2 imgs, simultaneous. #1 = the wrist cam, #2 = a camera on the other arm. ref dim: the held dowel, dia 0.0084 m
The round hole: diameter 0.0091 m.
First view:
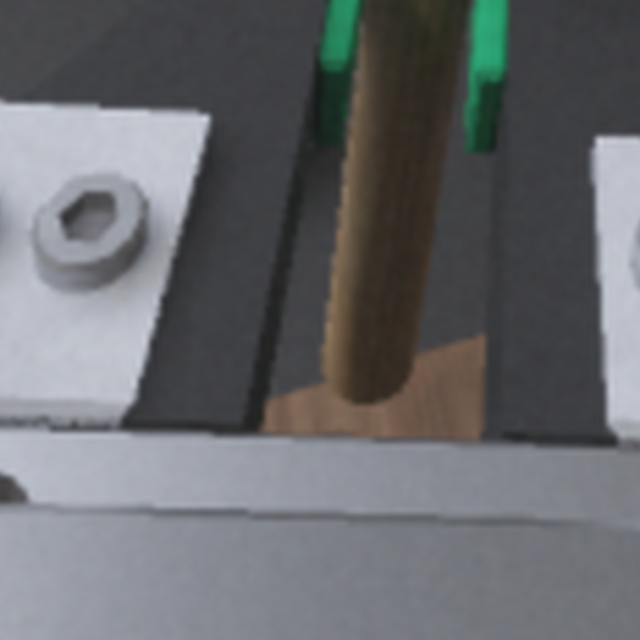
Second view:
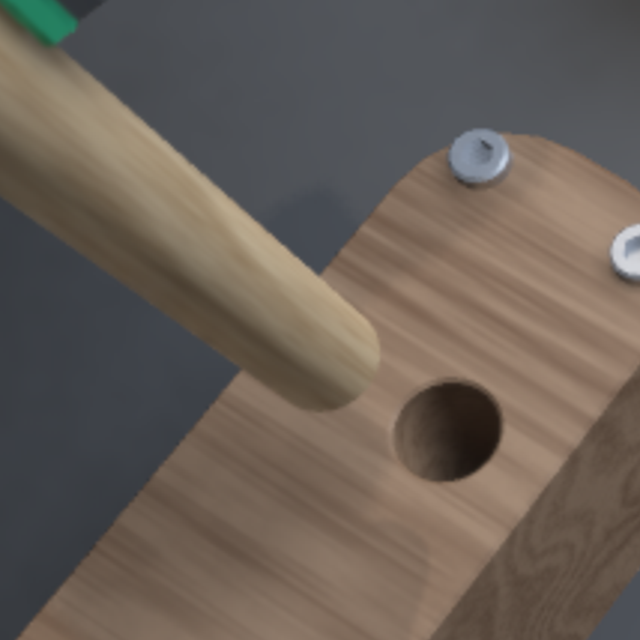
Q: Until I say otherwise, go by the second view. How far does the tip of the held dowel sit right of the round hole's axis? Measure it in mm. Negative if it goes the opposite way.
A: -3.3

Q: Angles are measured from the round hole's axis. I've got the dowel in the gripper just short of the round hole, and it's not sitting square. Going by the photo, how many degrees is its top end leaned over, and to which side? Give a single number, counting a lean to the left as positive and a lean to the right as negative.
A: 4°

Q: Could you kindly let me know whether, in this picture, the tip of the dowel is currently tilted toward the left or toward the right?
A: The tip is tilted toward the right.

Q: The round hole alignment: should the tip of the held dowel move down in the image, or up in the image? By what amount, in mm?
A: 2.2 mm up

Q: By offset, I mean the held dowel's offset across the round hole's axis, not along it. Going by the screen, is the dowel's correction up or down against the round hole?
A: The correction is up on the screen.

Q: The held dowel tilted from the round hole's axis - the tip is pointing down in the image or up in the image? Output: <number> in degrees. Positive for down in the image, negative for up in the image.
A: -5

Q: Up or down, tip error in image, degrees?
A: Up 5°
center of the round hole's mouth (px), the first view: (332, 484)
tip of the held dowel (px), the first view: (369, 357)
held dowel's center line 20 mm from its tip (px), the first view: (391, 194)
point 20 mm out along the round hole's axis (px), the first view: (327, 342)
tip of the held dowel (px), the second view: (324, 358)
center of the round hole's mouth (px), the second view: (445, 430)
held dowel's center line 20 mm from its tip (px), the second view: (192, 252)
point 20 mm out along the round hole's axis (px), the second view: (365, 324)
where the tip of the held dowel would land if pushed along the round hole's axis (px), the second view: (404, 454)
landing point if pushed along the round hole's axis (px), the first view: (372, 489)
